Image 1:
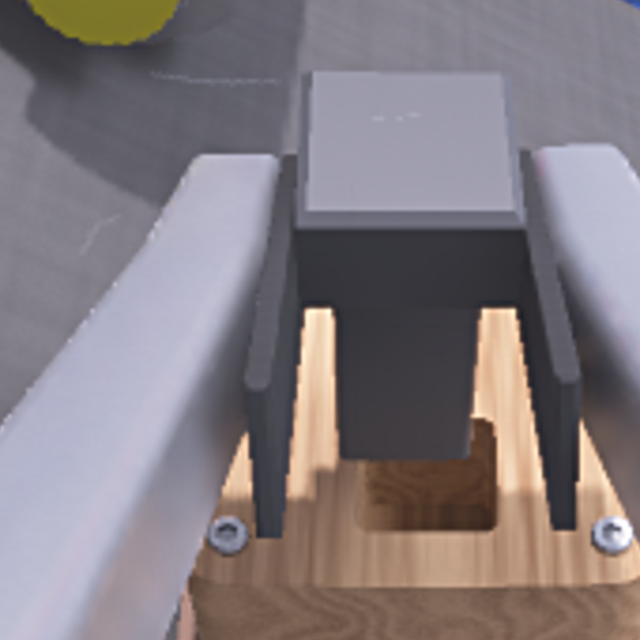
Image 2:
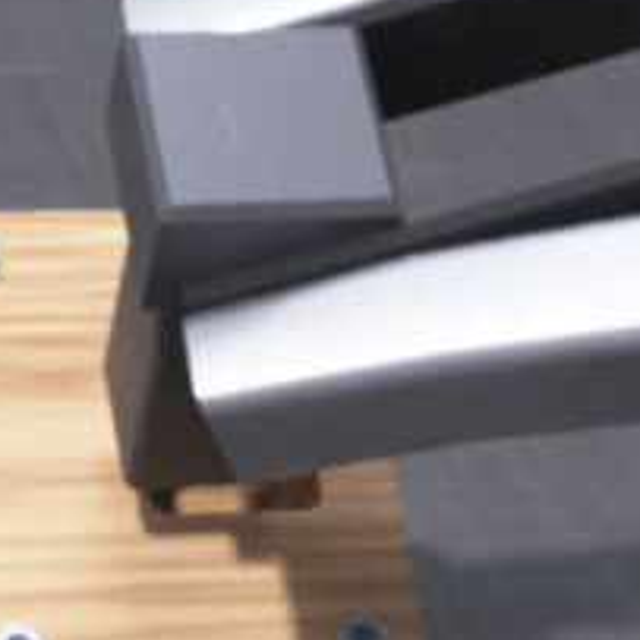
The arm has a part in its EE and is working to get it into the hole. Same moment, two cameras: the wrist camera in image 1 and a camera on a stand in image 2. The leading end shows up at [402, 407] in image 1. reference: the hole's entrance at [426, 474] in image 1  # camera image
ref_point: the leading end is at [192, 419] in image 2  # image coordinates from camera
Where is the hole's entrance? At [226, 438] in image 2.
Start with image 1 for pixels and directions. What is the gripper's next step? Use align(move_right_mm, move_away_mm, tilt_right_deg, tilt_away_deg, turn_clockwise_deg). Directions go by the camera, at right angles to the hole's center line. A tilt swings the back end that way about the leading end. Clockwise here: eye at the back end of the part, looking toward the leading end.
align(2.5, -4.3, -2, 0, 2)
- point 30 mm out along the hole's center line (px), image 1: [425, 296]
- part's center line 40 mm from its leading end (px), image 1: [408, 139]
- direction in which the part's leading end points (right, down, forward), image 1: [-0.04, 0.79, 0.61]
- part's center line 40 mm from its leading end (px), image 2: [262, 114]
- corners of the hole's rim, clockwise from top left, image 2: [129, 367], [299, 364], [325, 509], [151, 514]
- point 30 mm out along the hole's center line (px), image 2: [279, 227]
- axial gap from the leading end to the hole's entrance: 6.6 mm
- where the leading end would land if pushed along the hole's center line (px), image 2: [182, 463]
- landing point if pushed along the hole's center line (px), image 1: [403, 442]
